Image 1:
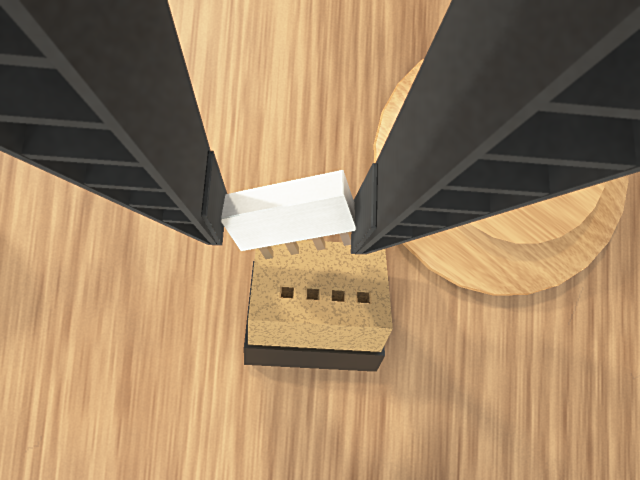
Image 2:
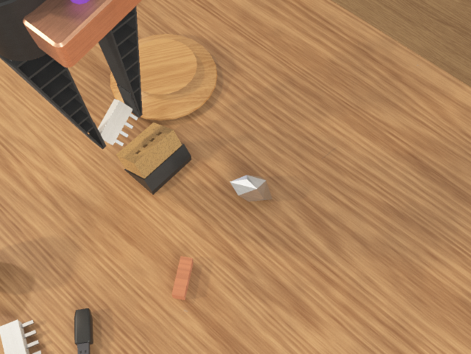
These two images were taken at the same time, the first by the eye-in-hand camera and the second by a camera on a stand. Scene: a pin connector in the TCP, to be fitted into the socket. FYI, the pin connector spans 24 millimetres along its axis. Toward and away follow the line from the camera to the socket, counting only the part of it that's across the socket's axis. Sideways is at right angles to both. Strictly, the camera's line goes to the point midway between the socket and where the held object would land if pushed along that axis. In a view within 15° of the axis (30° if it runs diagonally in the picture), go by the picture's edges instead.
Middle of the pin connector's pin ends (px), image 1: (308, 248)
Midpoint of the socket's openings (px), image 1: (325, 294)
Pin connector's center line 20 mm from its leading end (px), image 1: (285, 203)
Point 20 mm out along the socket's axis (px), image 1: (334, 257)
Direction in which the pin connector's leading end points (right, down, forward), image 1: [0.28, 0.61, 0.74]
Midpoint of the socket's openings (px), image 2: (148, 142)
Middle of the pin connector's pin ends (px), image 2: (129, 131)
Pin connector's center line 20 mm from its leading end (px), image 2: (110, 119)
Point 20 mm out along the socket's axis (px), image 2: (136, 124)
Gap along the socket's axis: 16.5 mm
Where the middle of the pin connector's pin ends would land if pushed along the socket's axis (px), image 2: (139, 146)
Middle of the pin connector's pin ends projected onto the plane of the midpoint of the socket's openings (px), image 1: (303, 279)

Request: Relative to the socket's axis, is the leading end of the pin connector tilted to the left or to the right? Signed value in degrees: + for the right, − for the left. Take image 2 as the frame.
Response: +22

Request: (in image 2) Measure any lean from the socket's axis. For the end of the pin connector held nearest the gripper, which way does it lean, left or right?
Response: left

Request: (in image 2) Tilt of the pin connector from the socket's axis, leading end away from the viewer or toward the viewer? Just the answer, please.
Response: Away

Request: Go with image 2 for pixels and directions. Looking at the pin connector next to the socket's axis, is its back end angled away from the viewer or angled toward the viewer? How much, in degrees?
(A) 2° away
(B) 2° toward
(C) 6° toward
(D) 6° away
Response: C

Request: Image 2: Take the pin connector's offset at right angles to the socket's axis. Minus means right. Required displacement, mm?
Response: -8.4 mm
